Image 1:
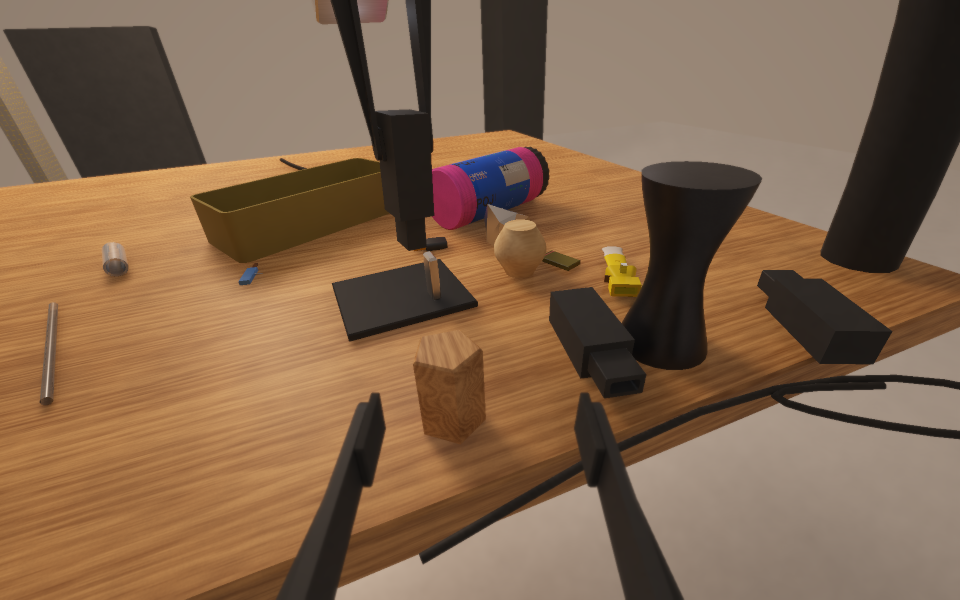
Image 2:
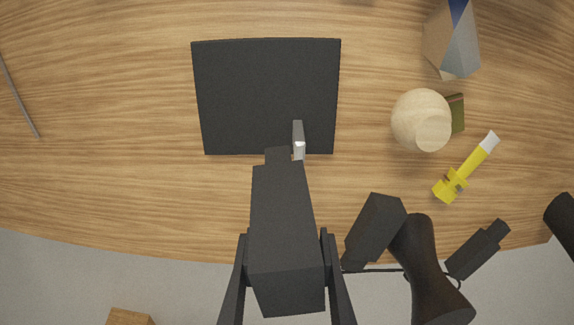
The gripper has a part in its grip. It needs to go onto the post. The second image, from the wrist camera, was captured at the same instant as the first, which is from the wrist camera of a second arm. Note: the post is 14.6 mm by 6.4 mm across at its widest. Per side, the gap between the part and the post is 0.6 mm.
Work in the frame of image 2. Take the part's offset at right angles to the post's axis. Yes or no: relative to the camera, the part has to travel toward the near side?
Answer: No

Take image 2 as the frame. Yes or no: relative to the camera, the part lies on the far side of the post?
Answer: No

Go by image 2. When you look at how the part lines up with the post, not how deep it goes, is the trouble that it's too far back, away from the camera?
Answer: No

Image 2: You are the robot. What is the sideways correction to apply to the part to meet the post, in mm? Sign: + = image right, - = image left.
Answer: +11.5 mm

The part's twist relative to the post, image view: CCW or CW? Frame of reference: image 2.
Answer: CCW

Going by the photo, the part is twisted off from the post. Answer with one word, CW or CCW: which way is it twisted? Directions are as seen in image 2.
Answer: CCW

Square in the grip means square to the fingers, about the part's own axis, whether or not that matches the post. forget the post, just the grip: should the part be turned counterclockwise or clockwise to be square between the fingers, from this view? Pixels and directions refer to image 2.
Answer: clockwise

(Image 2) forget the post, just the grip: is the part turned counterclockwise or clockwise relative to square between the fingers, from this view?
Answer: counterclockwise

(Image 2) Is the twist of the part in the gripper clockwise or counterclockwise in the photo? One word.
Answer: counterclockwise

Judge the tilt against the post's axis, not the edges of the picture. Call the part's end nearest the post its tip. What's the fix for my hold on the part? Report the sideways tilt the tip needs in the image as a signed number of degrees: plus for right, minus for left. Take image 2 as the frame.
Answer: 3.0°
